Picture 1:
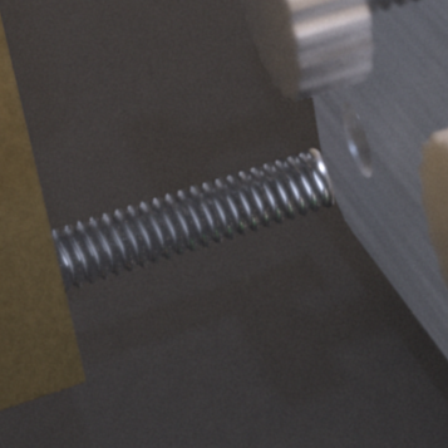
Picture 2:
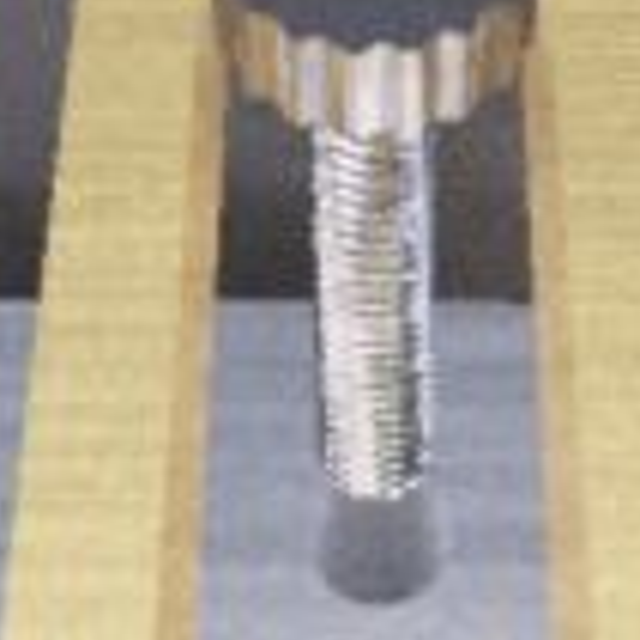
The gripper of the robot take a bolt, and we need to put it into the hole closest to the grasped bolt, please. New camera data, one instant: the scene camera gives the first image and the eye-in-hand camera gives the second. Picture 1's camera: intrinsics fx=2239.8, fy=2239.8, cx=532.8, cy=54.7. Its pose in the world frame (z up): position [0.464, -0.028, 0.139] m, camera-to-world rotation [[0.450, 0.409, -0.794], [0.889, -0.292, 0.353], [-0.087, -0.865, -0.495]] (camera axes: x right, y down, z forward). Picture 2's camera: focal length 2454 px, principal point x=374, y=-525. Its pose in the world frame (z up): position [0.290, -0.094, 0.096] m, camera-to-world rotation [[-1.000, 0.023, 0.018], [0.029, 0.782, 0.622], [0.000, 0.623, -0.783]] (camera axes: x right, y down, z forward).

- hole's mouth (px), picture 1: x=357, y=140
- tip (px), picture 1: x=323, y=177
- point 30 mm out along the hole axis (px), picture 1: x=46, y=237
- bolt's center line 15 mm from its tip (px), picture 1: x=170, y=225
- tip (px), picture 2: x=374, y=450
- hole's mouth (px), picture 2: x=379, y=536
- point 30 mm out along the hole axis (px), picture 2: x=380, y=190
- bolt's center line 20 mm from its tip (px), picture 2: x=374, y=221
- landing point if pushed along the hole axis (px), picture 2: x=374, y=489
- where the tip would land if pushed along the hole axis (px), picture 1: x=361, y=164
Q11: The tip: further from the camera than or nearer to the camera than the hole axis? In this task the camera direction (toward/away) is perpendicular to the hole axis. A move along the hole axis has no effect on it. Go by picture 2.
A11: further
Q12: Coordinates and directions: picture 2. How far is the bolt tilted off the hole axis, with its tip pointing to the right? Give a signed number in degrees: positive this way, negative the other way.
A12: 0
